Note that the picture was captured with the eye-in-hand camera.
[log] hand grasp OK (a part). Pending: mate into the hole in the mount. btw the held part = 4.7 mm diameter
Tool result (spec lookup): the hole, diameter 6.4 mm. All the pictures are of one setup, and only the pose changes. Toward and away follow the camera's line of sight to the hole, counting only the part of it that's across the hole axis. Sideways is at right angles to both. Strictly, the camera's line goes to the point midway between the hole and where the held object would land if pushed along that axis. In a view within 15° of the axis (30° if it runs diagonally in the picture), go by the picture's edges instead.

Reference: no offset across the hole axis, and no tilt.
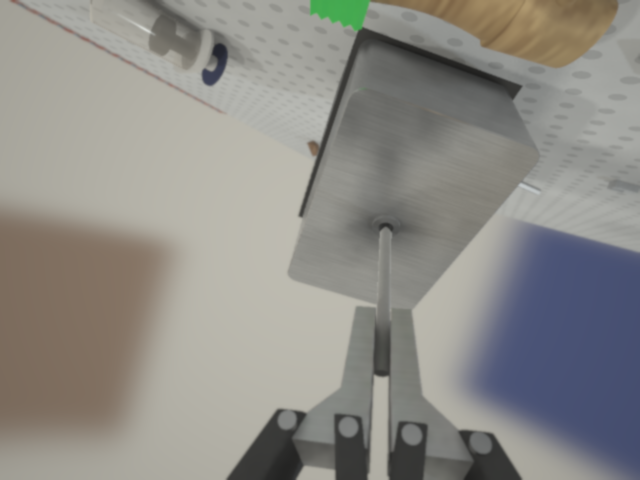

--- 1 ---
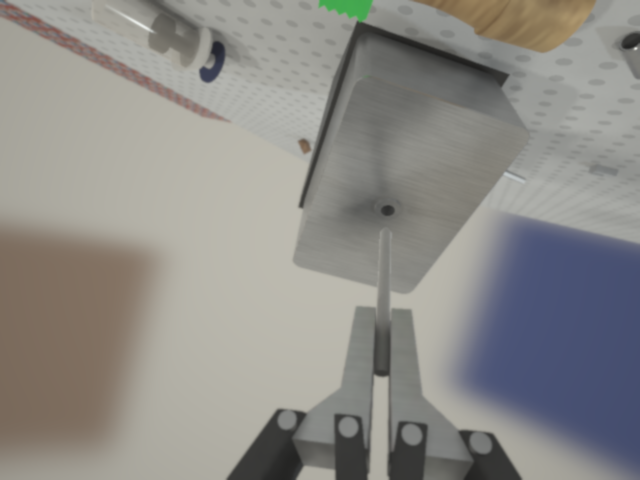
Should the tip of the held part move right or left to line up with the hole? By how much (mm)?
Right, 1 mm

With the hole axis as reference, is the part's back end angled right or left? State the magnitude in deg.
Left, 3°
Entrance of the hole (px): [387, 210]
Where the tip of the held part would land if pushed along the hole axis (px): [384, 209]

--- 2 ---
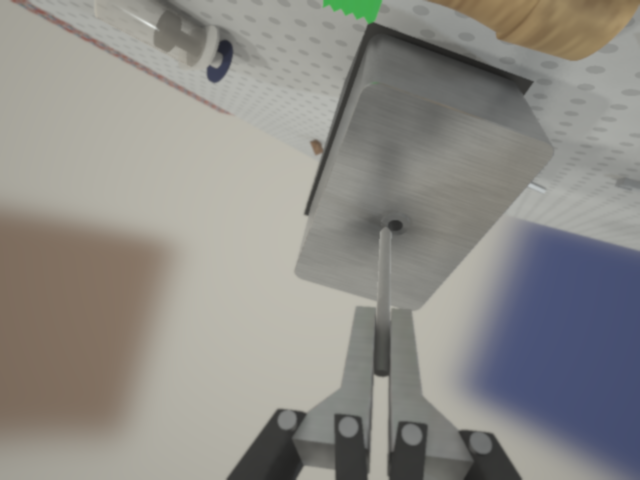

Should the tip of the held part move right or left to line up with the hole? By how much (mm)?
Right, 4 mm

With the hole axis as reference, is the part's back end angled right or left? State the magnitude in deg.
0°
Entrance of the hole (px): [395, 225]
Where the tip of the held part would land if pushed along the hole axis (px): [385, 228]

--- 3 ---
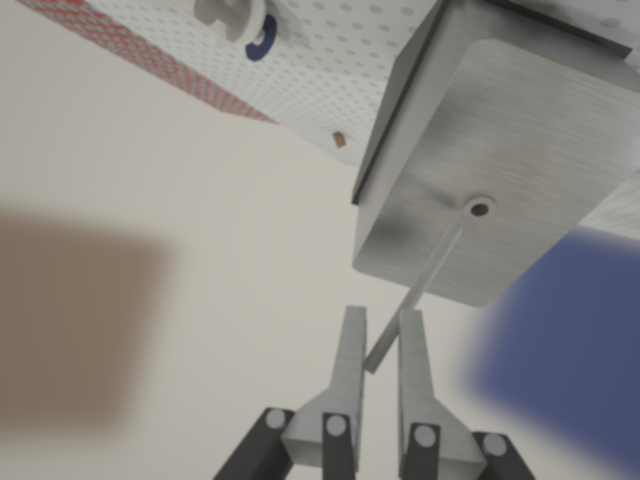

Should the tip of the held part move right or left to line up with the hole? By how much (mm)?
Right, 8 mm

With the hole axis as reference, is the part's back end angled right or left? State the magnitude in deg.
Left, 32°
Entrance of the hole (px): [479, 210]
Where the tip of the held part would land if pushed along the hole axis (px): [458, 217]
